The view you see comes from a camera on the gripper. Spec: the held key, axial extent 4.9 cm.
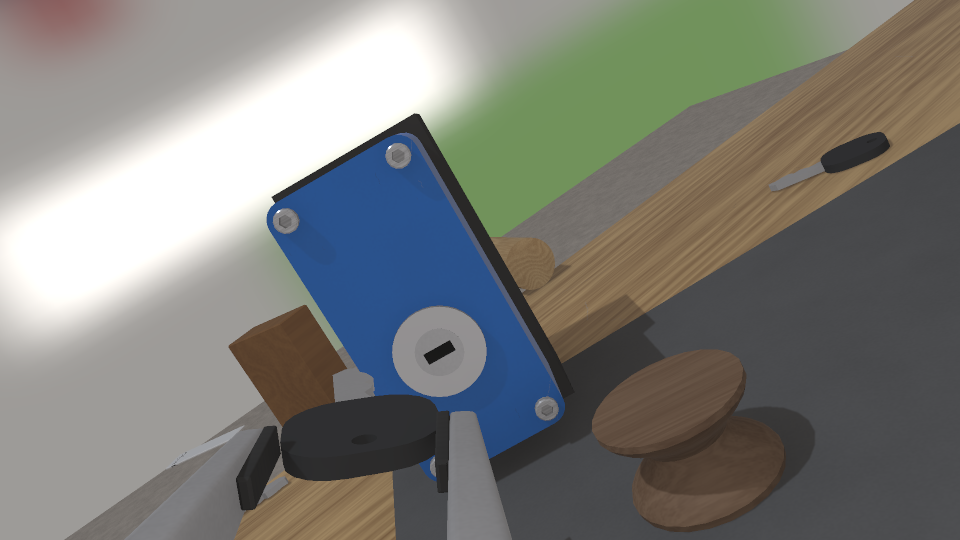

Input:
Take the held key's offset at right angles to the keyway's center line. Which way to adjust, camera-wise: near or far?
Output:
Far.

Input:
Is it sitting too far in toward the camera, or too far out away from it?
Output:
Too far in toward the camera

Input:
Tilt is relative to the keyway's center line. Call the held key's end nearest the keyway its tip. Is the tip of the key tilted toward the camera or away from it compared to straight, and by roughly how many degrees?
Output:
Away from the camera, 6°

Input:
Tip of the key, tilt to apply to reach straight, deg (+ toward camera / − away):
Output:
6°

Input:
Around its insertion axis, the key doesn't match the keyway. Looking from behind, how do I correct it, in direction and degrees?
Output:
Counter-clockwise by 25°

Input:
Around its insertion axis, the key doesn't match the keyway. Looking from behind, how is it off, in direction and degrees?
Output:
Clockwise by 25°

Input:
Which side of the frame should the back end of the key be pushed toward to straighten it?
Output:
Left

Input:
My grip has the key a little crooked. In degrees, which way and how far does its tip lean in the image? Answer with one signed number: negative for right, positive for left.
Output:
9°

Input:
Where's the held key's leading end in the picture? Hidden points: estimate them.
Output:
(351, 374)

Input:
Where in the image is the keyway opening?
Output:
(439, 352)

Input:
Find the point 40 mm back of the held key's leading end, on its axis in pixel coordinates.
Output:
(364, 442)

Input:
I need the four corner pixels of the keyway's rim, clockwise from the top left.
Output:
(423, 354), (449, 339), (455, 350), (429, 364)

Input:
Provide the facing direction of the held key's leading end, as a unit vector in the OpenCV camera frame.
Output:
[-0.22, -0.13, 0.97]

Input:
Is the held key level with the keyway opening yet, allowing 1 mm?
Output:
no

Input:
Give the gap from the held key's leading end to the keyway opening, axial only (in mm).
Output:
47.5 mm

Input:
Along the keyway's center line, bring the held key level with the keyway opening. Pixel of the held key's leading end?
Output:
(373, 315)

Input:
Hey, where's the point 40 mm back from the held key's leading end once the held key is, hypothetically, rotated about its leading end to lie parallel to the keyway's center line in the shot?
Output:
(320, 460)
